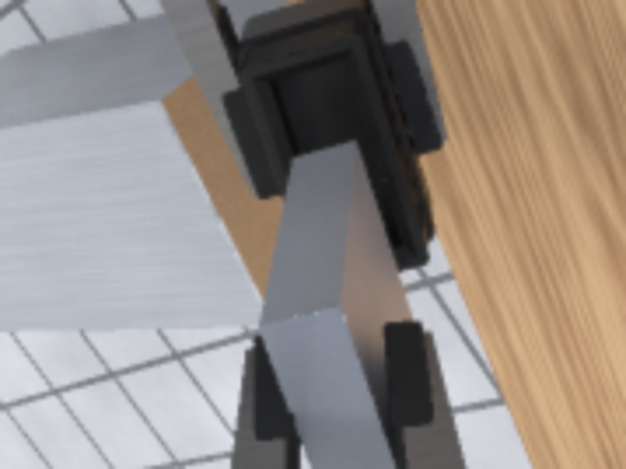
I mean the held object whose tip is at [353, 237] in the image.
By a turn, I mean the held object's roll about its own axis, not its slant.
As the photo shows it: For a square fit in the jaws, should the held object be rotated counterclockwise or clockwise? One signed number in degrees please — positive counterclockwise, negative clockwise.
-12
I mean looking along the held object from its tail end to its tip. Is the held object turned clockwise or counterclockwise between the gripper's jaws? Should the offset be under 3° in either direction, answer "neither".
counterclockwise
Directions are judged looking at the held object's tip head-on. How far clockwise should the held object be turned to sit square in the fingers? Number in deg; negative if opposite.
-12
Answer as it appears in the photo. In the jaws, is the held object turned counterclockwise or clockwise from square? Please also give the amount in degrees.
counterclockwise, 12°
